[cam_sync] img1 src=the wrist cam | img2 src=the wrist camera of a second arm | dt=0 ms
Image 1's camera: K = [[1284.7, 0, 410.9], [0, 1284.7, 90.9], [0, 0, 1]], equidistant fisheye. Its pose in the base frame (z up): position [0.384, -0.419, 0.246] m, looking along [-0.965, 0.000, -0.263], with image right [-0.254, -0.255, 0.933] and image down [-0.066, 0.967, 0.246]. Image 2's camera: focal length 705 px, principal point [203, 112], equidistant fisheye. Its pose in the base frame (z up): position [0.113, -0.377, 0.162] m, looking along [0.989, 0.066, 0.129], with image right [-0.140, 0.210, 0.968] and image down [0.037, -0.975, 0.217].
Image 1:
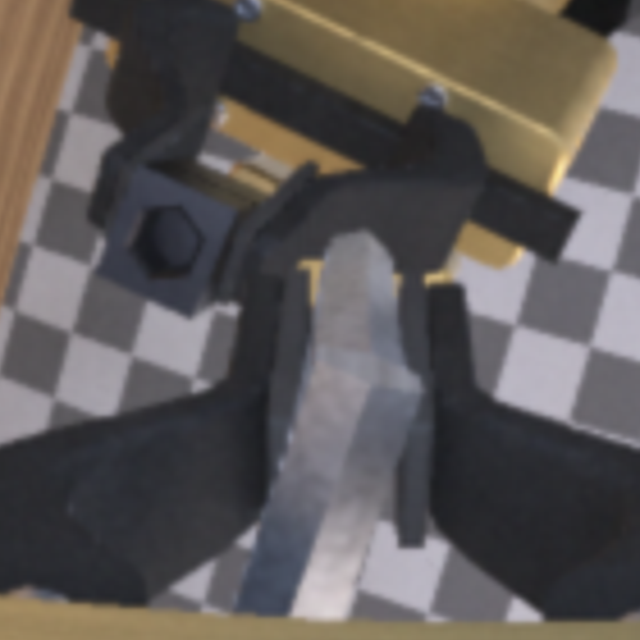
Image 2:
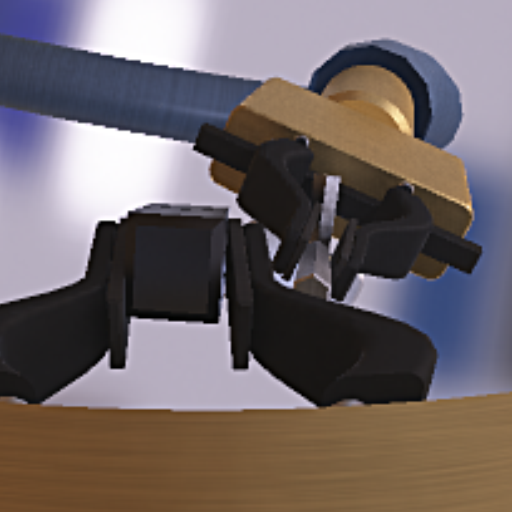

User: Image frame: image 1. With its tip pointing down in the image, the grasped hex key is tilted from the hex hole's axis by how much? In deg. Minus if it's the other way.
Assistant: -3
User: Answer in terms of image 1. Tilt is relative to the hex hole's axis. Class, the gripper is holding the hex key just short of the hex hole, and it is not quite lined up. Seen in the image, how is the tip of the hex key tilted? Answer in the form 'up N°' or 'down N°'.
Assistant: up 3°
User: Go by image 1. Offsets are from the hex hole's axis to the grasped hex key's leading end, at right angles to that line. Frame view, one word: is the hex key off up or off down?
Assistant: down
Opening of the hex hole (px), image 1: [164, 242]
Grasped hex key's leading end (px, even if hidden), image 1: [355, 263]
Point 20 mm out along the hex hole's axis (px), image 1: [119, 260]
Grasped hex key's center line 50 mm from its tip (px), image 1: [352, 375]
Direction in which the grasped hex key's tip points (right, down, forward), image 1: [-0.04, -0.04, 1.00]
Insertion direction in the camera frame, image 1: [0.06, 0.02, 1.00]
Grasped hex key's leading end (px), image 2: [310, 294]
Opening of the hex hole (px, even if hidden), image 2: [188, 247]
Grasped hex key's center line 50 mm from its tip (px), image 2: [314, 259]
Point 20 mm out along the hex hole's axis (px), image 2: [196, 236]
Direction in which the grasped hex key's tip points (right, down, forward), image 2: [-0.17, -0.07, -0.98]
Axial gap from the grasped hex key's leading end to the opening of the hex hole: 0.0076 m
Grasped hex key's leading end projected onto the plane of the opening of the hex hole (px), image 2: [314, 302]
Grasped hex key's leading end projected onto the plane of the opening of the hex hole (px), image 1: [362, 256]
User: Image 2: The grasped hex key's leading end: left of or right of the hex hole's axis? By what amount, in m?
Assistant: Right, 0.0228 m
